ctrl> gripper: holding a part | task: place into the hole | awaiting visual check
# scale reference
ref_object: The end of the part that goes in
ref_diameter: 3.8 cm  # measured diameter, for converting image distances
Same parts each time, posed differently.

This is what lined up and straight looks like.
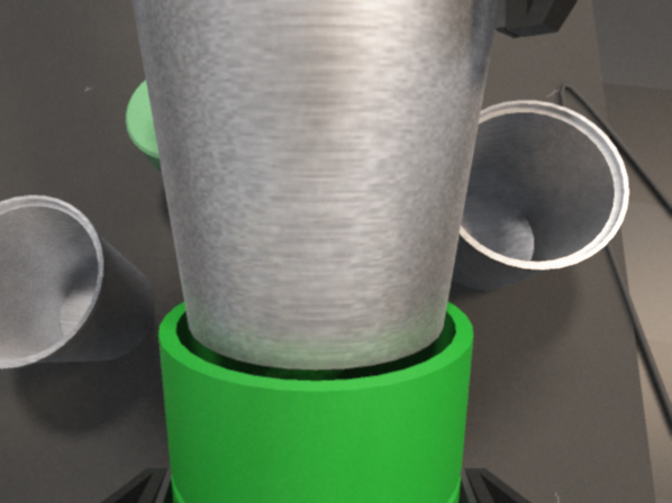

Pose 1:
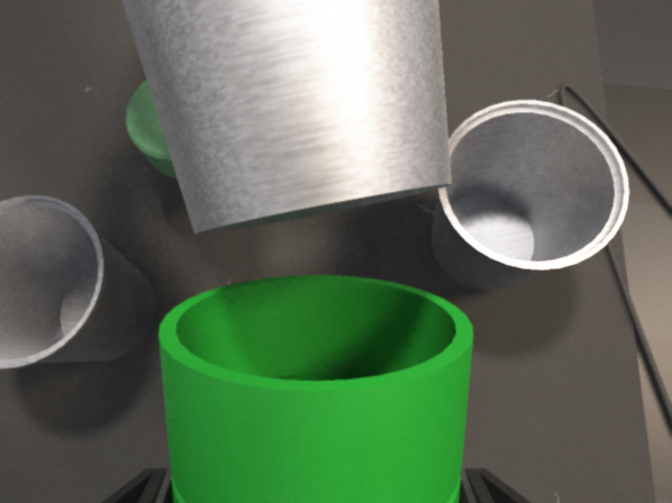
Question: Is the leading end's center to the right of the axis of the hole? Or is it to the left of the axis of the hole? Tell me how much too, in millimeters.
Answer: Right, 0.9 mm

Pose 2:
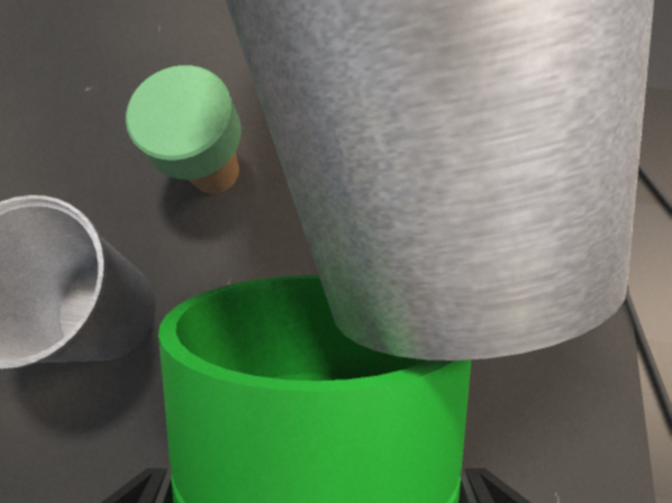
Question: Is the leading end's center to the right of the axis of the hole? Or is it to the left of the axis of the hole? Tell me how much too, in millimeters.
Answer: Right, 21.5 mm

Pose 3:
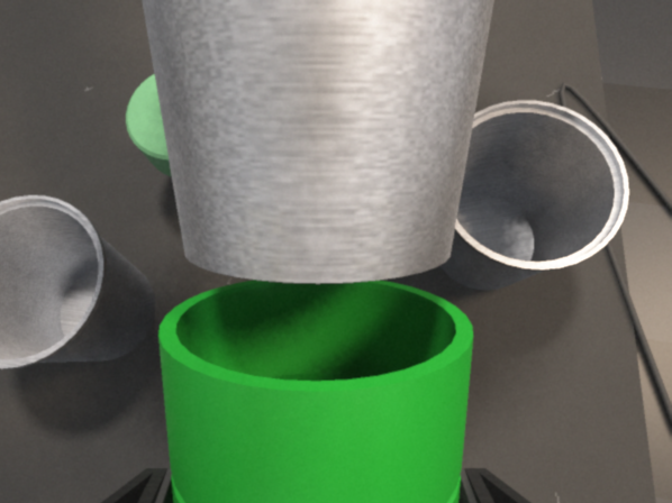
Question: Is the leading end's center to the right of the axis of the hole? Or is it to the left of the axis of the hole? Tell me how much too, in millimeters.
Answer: Right, 0.2 mm

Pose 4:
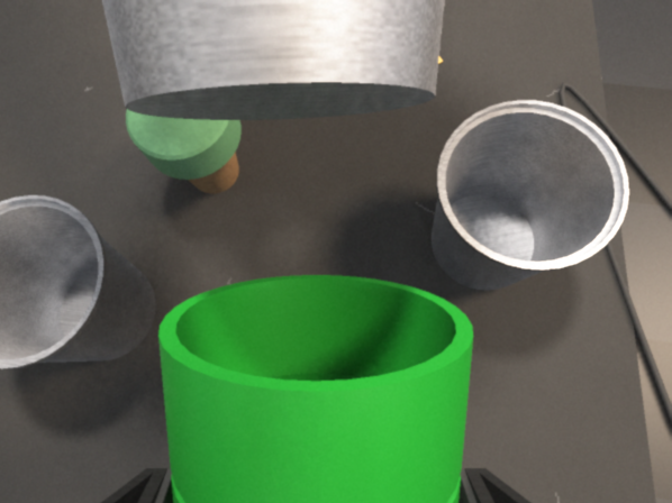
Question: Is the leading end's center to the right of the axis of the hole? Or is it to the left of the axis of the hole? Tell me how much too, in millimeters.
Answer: Left, 4.4 mm

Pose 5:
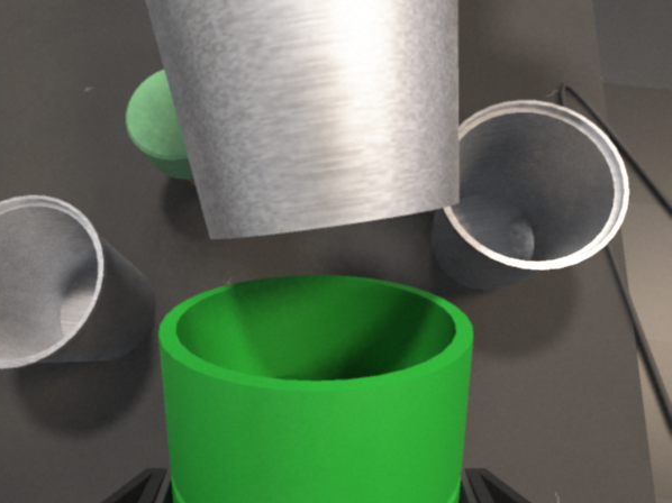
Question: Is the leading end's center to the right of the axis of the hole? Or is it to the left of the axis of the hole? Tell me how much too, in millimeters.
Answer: Right, 2.6 mm

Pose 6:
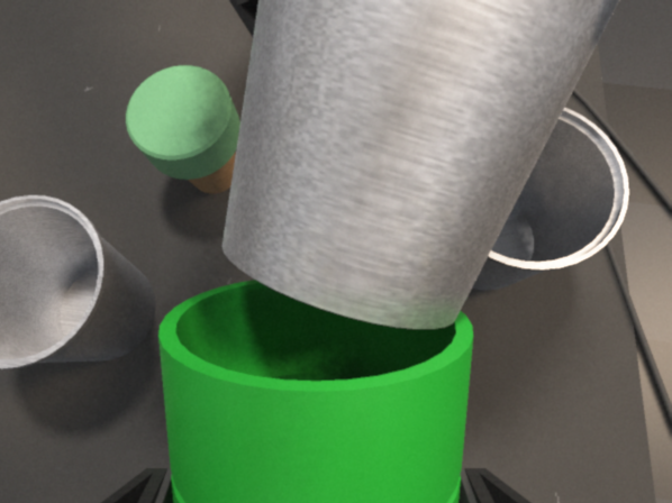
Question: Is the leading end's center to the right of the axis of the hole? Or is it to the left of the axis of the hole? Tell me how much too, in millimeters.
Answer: Right, 3.7 mm

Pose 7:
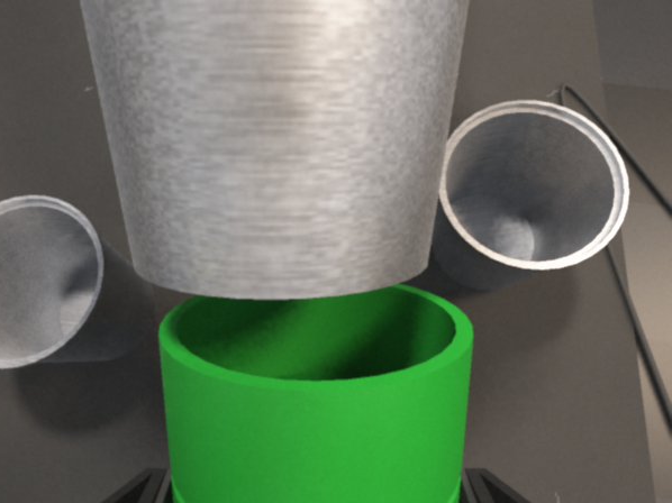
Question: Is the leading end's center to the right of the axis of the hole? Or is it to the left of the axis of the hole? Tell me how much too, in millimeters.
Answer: Left, 4.5 mm
